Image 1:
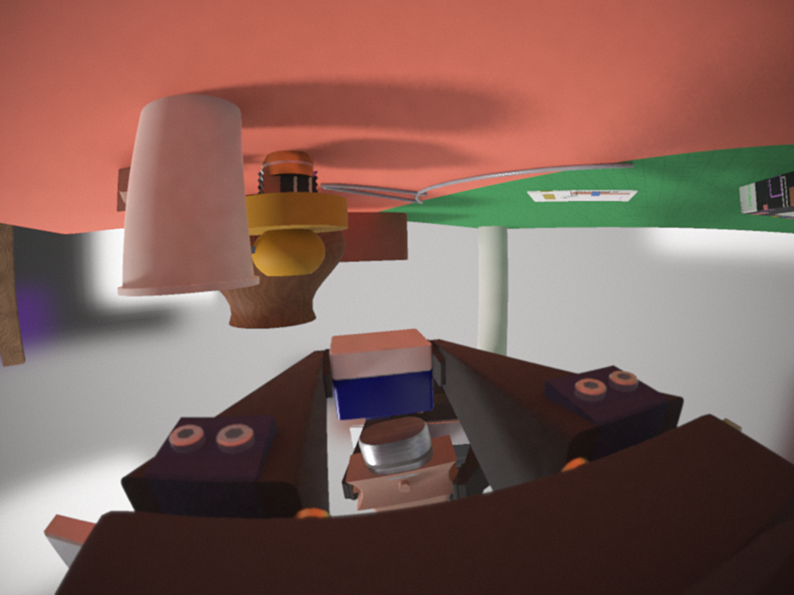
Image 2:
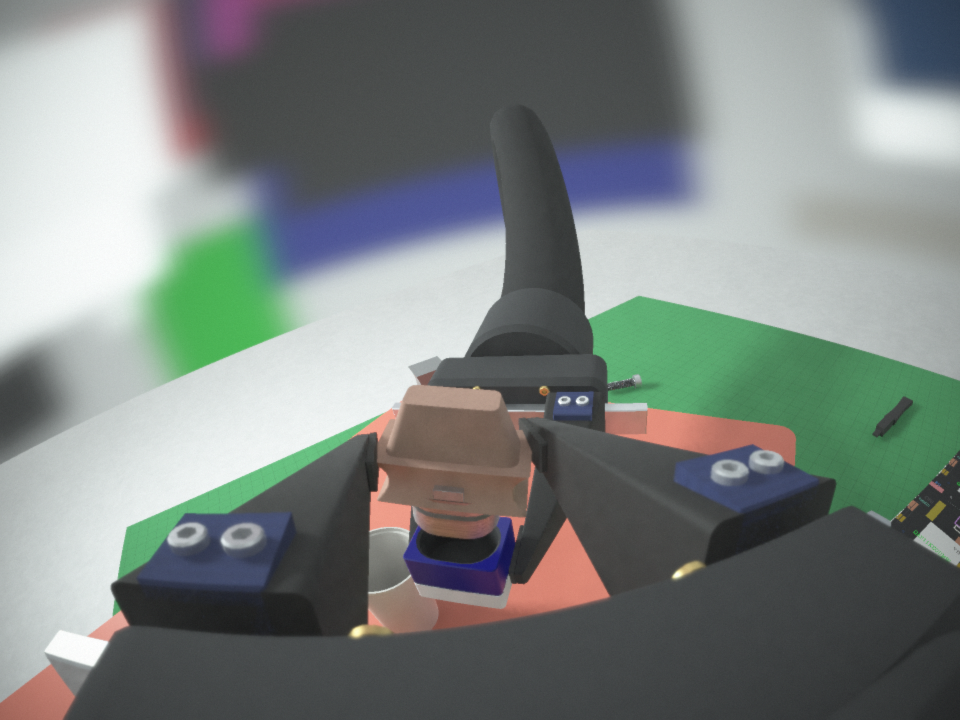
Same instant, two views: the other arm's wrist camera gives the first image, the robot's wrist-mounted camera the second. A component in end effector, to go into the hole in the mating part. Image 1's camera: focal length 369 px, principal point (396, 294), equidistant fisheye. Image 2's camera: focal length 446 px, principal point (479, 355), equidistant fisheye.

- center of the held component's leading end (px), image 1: (392, 430)
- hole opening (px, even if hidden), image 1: (382, 401)
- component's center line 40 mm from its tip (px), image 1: (413, 504)
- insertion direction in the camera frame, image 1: [-0.06, -0.99, -0.13]
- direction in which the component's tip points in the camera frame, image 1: [-0.23, -0.96, -0.15]
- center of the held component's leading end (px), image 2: (456, 516)
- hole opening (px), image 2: (457, 538)
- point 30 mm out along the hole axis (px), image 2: (439, 474)
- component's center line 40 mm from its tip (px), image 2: (452, 415)
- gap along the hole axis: 13.6 mm
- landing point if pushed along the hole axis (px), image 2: (464, 543)
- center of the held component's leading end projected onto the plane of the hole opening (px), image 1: (389, 399)
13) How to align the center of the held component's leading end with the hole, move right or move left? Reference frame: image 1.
left
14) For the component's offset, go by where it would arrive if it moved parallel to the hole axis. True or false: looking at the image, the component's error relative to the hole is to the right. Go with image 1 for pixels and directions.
True
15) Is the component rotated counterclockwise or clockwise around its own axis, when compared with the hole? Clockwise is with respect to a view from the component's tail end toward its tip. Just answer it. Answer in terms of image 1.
counterclockwise
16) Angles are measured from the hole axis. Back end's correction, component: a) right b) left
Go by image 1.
b
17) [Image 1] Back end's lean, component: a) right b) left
a
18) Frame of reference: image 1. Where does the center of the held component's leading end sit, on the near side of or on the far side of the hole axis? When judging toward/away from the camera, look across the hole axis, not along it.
far side
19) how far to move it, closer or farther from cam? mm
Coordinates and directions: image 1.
closer, 2.1 mm
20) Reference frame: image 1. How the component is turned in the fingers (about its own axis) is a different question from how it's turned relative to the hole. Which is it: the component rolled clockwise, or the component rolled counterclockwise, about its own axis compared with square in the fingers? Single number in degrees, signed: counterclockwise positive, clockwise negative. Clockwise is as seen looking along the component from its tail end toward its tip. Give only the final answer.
-18
